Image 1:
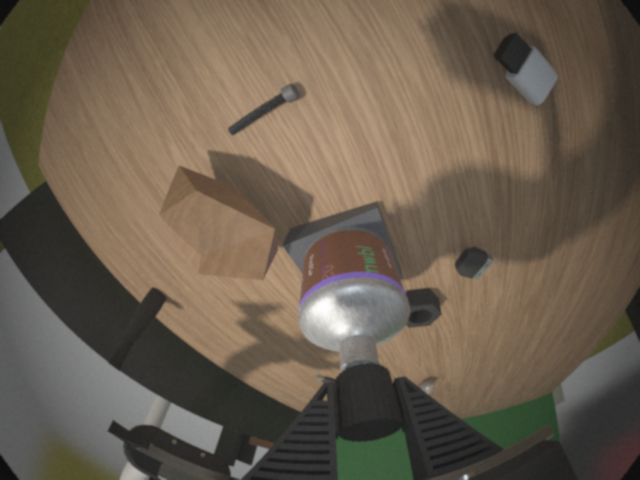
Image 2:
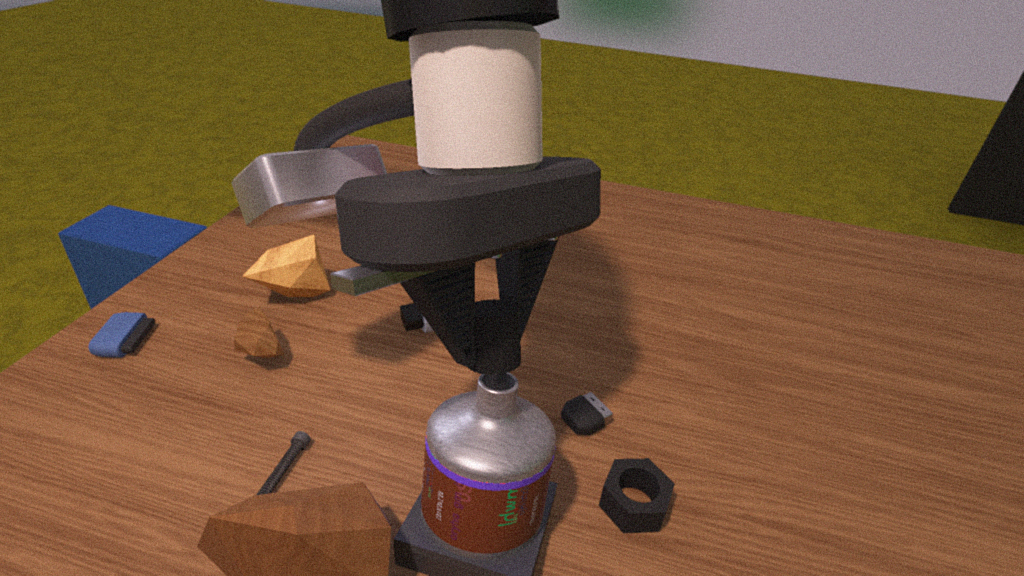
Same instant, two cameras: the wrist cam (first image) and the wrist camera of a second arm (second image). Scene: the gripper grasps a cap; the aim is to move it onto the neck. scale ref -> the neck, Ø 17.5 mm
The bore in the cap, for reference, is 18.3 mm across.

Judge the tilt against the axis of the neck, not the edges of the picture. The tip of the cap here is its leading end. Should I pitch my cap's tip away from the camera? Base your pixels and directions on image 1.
No.
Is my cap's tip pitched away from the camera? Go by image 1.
Yes.
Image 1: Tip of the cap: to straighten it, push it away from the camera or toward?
Toward
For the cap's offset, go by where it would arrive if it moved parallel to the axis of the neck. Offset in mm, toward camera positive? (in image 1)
4 mm
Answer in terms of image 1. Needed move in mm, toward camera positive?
-4 mm
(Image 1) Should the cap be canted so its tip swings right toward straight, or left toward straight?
Right
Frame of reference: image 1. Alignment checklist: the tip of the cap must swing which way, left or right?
right
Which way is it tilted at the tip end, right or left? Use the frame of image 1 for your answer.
left
